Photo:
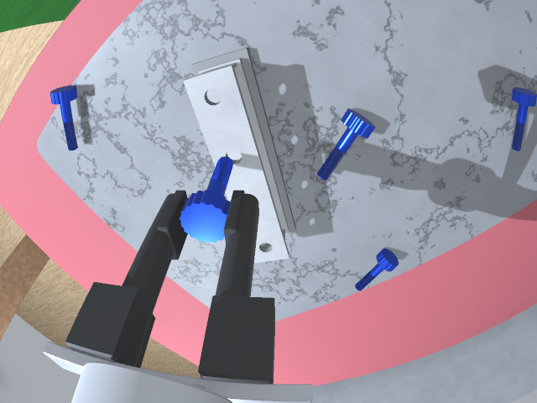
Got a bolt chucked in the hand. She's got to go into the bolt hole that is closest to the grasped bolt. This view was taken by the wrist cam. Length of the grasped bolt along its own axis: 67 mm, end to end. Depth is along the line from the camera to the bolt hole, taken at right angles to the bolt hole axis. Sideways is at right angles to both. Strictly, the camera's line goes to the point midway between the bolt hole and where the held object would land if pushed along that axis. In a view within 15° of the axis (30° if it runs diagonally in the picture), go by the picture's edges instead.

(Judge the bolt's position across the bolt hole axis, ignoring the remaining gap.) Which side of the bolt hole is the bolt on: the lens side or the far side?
the far side
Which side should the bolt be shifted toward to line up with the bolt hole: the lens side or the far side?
the lens side
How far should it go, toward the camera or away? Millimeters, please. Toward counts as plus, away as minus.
+2.2 mm
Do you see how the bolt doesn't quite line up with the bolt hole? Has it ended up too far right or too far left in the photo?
It's ended up too far left.
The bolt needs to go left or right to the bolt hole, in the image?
Right
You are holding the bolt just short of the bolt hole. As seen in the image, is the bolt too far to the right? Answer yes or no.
No
